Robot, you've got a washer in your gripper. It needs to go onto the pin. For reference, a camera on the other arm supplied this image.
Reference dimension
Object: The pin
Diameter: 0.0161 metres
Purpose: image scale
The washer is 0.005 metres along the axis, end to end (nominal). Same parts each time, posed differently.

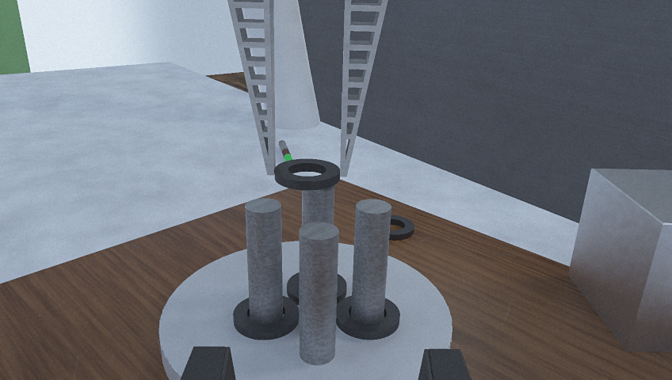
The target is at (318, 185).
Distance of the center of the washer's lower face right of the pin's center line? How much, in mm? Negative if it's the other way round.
-5

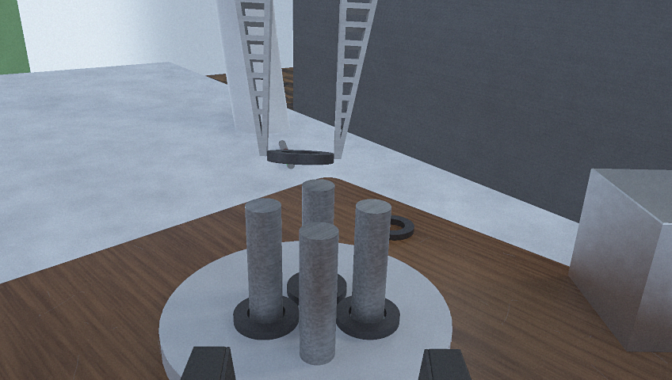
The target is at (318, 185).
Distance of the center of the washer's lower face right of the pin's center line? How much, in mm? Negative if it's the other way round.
-9

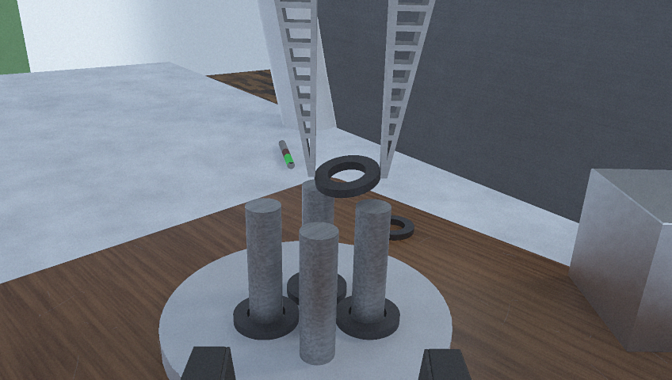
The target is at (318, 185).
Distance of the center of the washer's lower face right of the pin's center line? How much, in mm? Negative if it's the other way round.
14

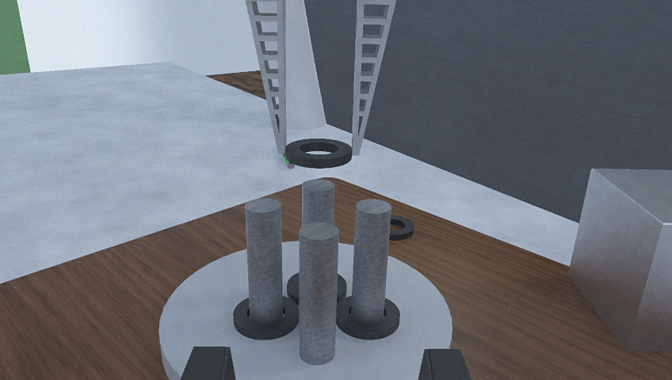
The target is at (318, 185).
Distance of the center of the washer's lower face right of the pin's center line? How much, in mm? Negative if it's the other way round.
0

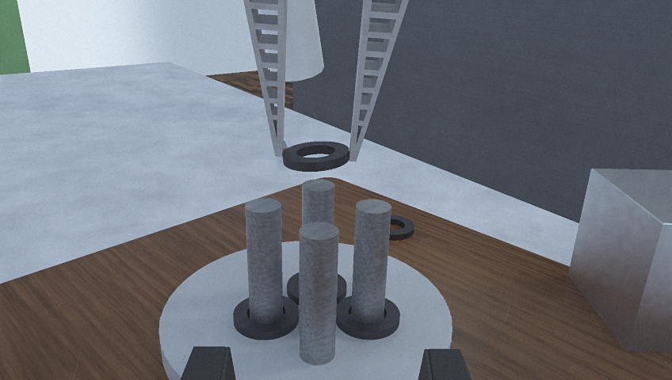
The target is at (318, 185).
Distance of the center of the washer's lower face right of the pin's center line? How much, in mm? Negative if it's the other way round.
-1
